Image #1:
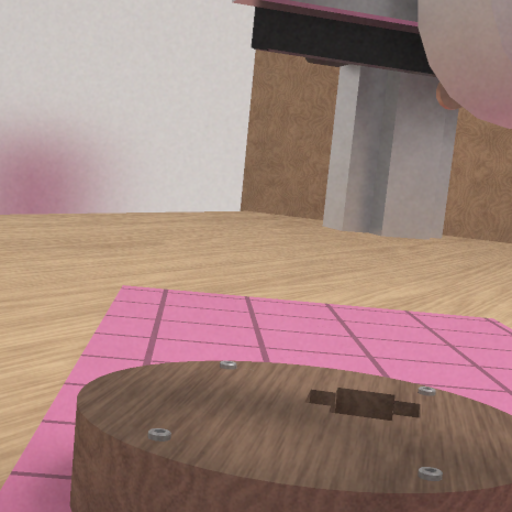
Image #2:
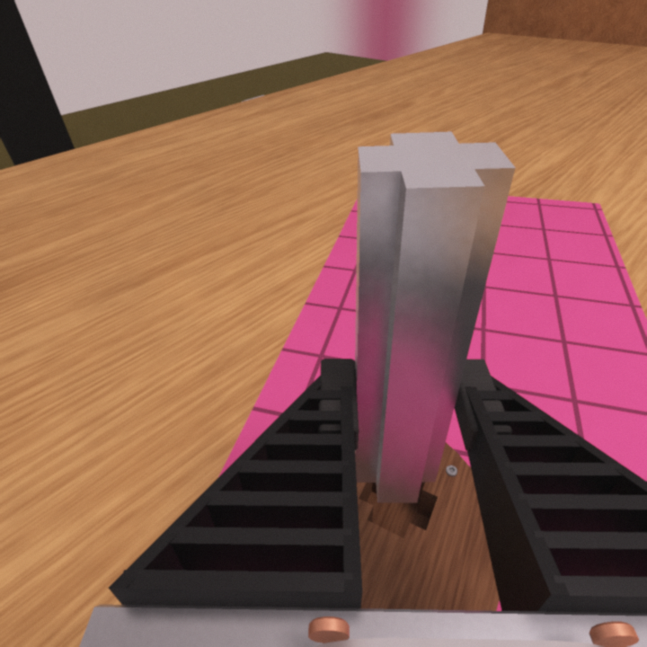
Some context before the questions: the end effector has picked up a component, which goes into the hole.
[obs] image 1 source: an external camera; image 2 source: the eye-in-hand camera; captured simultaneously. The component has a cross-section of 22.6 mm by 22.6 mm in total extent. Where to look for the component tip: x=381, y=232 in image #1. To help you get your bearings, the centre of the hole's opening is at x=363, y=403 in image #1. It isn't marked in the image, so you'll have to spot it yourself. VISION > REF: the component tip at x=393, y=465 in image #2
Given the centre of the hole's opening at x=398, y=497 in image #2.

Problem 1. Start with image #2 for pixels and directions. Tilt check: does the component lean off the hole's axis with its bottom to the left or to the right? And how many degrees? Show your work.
Bottom at x=393, y=465
50 mm back along its center line: x=408, y=340
If it were straight, that would be at x=408, y=340
The difference has a component of 0.0 px to the left
At about 4.71 px/mm, that's 0.0 / 4.71 = 0.0 mm
Its rear end leans asin(0.0 / 50) = 0° that way
Answer: 0°
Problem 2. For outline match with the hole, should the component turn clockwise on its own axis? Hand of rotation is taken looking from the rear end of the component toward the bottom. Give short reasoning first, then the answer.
Across its bottom, its midline runs from x=354, y=465 to x=432, y=465
Matched to the hole, that would run from x=357, y=450 to x=430, y=481
So it's rolled about 27° anticlockwise
Answer: yes
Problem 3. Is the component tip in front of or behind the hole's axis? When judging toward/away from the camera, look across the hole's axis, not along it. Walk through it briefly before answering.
Image #2: bottom at x=393, y=465, hole at x=398, y=497
Image #1: bottom at x=381, y=232, hole at x=363, y=403
Let g be the gap along the axis, d the offset away from image #2's camera, and s the offset to the right in image #2
s ≈ -3.0 mm
In image #2 it looks 8.4 mm out along the axis: 0.47 g + 0.88 d + 0.02 s = 8.4
In image #1 it looks 36.0 mm out along the axis: 0.97 g + 0.22 d + 0.05 s = 36.0
Solving: g = 39.9 mm, d = -11.7 mm
Answer: in front
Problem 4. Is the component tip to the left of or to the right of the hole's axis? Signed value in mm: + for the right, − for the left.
-3.0
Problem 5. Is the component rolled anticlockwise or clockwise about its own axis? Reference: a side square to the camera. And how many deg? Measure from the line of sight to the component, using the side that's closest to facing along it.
anticlockwise, 12°
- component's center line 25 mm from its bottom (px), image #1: x=396, y=110
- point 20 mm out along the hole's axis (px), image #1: x=373, y=317
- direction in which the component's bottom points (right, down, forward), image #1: [-0.09, 0.98, 0.18]
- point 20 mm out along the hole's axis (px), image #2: x=402, y=468
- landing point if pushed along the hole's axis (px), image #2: x=385, y=526
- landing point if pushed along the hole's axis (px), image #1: x=359, y=415
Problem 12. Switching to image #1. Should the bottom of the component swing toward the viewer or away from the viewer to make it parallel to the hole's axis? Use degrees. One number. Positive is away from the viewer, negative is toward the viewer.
0
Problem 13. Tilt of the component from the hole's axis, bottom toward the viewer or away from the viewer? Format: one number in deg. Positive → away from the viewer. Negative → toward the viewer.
0
